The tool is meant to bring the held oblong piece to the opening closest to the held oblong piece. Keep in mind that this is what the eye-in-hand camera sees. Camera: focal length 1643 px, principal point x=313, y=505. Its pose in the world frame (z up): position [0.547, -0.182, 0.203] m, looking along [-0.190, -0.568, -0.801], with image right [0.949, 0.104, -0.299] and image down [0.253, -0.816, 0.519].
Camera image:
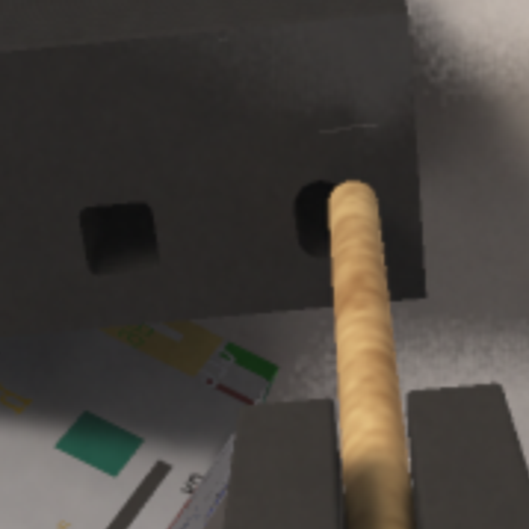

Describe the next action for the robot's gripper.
Shift the held oblong piece 3.6 mm to the left and 1.3 mm away from the viewer. Then push it straight in.
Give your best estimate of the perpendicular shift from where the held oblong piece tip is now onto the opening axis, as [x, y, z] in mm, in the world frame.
[-3.1, -1.9, 1.1]
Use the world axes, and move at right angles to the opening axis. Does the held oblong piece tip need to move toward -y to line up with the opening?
Yes
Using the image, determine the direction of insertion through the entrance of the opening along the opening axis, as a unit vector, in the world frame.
[-0.30, -0.06, -0.95]
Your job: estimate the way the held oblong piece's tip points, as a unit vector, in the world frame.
[-0.30, -0.06, -0.95]
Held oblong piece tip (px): x=354, y=216
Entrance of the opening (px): x=322, y=220
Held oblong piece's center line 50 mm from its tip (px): x=372, y=432
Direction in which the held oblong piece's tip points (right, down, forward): [-0.01, -0.52, 0.86]
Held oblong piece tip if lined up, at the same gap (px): x=322, y=230
